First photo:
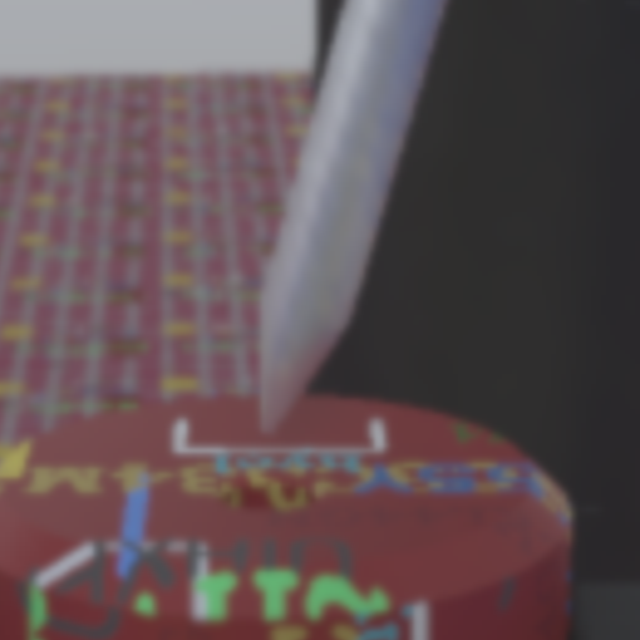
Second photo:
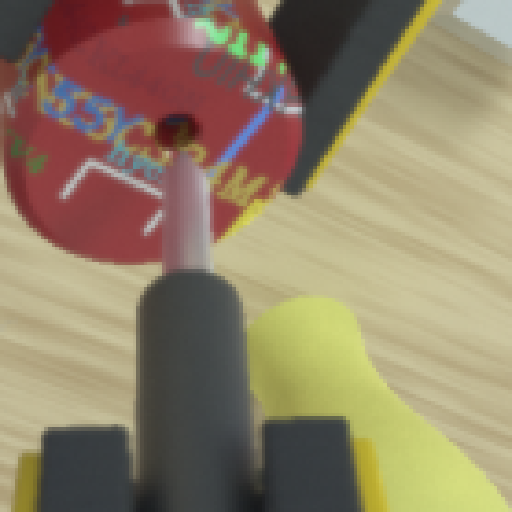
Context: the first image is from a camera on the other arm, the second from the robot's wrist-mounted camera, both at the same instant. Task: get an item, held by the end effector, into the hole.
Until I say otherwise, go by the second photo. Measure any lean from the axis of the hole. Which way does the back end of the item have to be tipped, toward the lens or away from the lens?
Away from the lens
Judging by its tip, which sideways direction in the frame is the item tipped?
Right
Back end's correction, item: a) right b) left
a
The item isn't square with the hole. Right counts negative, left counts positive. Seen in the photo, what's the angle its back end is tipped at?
7°
